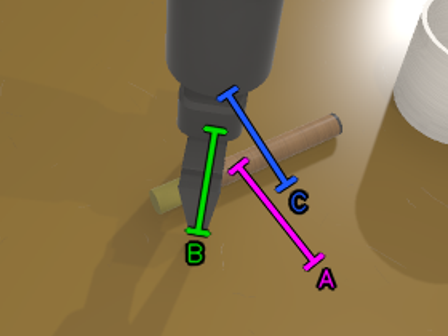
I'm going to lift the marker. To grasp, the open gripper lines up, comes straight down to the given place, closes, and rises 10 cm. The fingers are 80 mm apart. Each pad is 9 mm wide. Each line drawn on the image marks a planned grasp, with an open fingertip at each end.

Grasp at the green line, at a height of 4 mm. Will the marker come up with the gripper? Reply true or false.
true
